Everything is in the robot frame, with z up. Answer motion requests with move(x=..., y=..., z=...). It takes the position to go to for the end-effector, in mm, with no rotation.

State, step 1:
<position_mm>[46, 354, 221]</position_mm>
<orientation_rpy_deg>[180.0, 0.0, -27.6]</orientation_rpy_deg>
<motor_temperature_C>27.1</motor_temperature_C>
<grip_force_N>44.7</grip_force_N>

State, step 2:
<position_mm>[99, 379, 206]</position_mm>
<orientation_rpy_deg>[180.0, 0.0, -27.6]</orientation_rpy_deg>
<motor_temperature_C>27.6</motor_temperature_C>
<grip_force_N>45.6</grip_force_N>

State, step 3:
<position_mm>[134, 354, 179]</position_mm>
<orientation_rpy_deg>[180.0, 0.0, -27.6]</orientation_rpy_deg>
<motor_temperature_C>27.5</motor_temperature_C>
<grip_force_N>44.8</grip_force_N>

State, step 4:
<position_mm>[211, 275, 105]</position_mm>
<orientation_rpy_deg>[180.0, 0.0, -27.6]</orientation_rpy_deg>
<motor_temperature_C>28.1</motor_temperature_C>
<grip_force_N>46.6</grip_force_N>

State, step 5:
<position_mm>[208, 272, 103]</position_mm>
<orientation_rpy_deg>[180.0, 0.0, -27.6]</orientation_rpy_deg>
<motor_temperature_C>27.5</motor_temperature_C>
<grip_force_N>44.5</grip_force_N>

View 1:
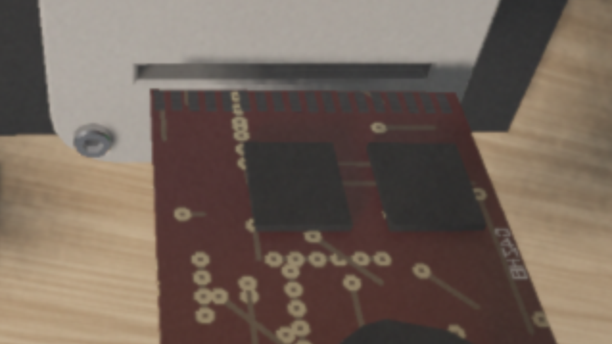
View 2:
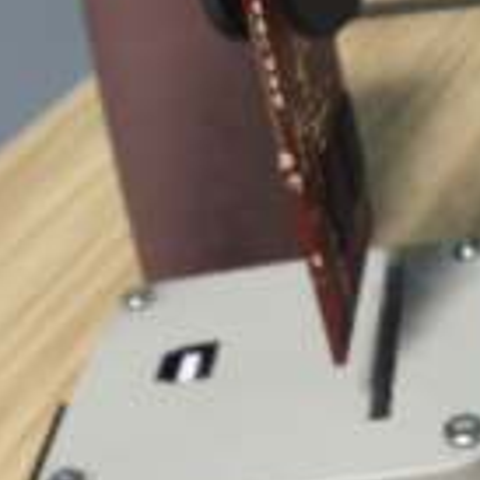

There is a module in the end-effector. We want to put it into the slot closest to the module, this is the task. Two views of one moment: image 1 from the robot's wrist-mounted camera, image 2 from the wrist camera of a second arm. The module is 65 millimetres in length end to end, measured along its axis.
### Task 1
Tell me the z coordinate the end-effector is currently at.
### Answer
103 mm
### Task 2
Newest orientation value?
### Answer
[180.0, 0.0, -27.6]
